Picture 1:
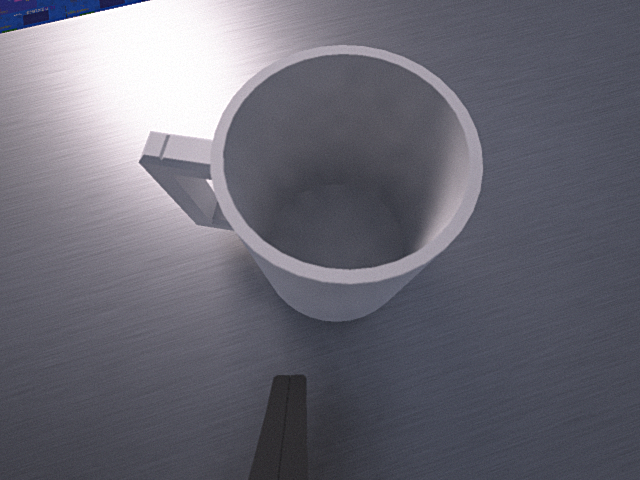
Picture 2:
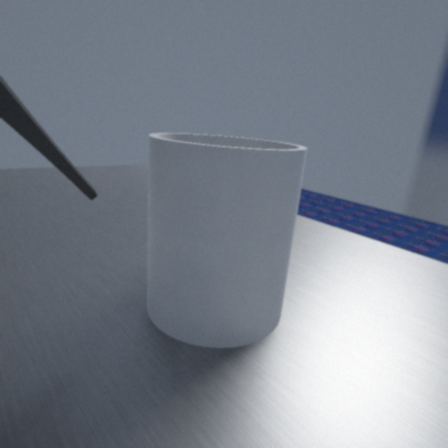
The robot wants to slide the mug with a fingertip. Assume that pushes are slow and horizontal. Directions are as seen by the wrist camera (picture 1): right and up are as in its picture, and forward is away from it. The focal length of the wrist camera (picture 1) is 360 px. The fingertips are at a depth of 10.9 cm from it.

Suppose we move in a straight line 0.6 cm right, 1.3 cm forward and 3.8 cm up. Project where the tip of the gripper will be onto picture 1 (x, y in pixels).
[309, 252]

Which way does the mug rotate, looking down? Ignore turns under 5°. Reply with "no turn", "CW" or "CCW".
no turn

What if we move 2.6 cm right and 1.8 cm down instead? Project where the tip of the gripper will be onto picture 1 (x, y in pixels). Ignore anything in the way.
[378, 438]

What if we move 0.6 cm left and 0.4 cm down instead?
[270, 392]

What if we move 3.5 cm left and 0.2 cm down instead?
[175, 386]

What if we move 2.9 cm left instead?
[194, 379]

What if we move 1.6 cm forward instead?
[293, 361]

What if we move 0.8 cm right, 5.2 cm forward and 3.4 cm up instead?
[318, 257]

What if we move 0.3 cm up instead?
[290, 368]

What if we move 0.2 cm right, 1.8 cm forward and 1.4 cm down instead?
[300, 399]
